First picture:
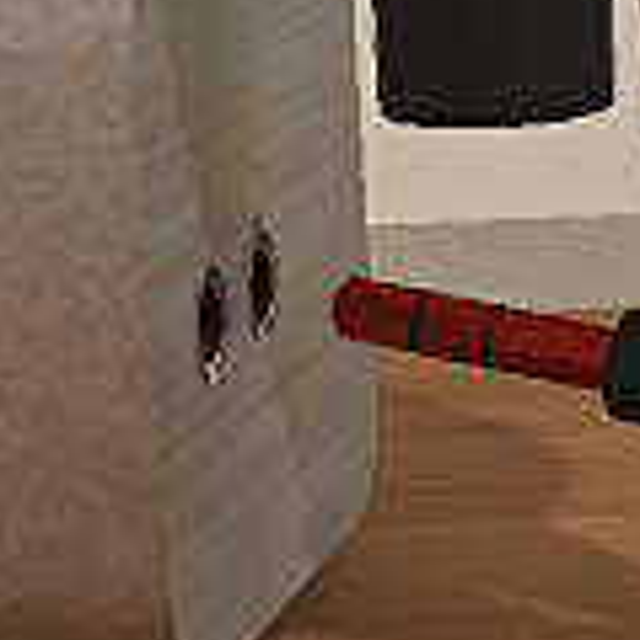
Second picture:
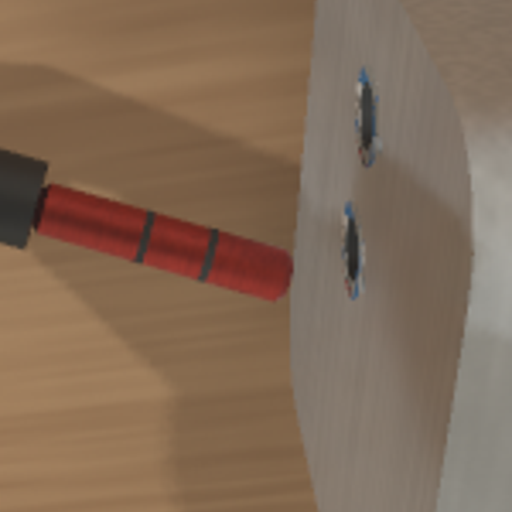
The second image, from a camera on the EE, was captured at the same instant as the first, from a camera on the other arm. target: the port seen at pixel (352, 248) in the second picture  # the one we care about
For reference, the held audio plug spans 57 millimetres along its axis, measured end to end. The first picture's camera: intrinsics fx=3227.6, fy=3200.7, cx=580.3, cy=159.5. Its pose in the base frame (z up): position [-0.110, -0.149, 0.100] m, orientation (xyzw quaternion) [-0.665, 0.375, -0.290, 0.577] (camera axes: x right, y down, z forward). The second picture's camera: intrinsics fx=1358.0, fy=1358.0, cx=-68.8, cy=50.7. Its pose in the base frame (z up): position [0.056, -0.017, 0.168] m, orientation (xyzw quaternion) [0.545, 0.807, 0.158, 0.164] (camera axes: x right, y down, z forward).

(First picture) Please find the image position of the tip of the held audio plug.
(341, 305)
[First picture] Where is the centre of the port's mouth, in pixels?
(261, 285)
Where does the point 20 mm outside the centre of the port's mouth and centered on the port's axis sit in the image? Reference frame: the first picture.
(465, 284)
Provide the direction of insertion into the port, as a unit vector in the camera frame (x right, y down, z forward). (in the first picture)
[-0.98, 0.02, 0.19]
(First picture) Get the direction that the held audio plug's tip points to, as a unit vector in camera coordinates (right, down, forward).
[-0.92, -0.17, 0.37]
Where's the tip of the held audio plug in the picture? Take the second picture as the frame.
(288, 278)
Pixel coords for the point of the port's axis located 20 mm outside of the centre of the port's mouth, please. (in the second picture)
(168, 245)
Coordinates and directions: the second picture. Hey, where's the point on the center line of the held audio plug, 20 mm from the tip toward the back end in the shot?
(119, 229)
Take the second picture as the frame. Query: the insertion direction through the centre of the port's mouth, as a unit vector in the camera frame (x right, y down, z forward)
[1.00, 0.00, -0.10]
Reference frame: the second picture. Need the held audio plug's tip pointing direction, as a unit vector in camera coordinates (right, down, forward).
[0.96, 0.26, -0.13]
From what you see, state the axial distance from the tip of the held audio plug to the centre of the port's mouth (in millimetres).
6.0
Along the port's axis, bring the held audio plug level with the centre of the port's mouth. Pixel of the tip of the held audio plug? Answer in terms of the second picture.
(341, 279)
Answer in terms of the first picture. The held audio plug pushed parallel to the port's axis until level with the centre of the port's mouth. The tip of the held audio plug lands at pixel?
(281, 306)
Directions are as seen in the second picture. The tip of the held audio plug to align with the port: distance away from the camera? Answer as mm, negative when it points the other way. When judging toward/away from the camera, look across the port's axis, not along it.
-6.5
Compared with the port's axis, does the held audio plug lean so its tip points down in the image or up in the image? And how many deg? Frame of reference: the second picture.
15 deg down
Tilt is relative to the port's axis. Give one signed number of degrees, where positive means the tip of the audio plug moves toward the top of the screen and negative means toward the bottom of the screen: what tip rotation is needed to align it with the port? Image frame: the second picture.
15
